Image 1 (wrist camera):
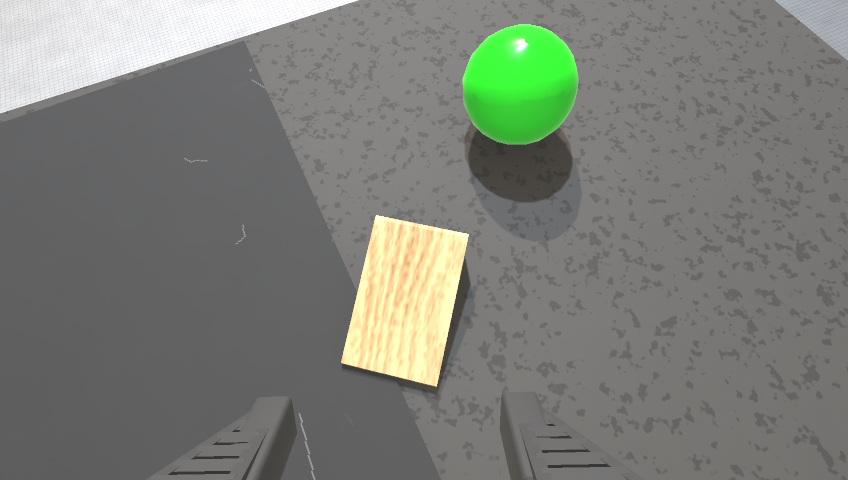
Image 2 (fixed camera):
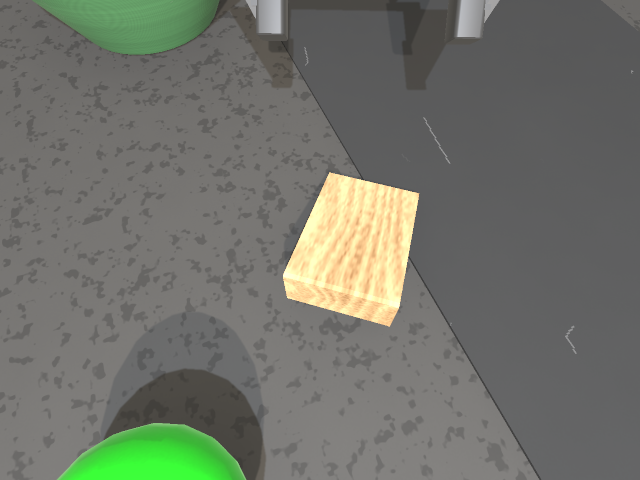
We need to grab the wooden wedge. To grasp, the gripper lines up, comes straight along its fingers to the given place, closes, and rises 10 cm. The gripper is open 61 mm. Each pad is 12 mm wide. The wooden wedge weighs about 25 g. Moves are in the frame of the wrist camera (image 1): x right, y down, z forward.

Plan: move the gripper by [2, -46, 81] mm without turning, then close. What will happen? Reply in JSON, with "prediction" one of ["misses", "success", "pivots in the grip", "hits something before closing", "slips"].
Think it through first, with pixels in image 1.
Open fingertips: [349, 253] and [475, 250]
Their height above the table: 13 mm
Way in: clear.
The fingers overlap it by 14 mm from their tips.
Width at the pads: 49 mm
Once gripped, the pads press on it about 5° from head-on.
Weight: about 25 g
Center of mass: [410, 284]
The pads can hold that.
Answer: {"prediction": "success"}

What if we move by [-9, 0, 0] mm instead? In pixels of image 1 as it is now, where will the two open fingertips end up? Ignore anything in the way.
[266, 415] and [471, 412]

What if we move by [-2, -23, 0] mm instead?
[288, 338] and [493, 334]

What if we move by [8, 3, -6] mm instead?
[316, 436] and [531, 432]
